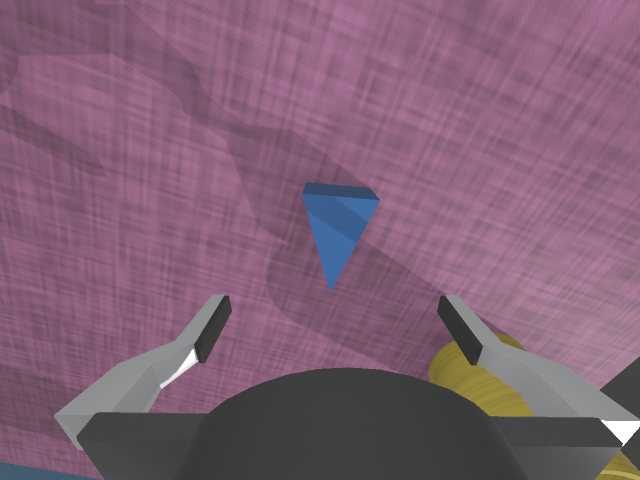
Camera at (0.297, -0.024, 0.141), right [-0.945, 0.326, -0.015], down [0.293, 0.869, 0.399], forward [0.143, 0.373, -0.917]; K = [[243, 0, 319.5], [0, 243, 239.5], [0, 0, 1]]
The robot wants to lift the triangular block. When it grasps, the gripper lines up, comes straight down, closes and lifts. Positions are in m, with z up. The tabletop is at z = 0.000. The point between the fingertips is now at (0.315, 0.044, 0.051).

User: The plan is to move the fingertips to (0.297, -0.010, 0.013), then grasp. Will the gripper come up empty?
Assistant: Yes.

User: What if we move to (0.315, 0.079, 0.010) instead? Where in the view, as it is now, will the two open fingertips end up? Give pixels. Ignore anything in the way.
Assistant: (276, 303) and (418, 303)

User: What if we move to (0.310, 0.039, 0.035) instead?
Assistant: (246, 272) and (434, 272)
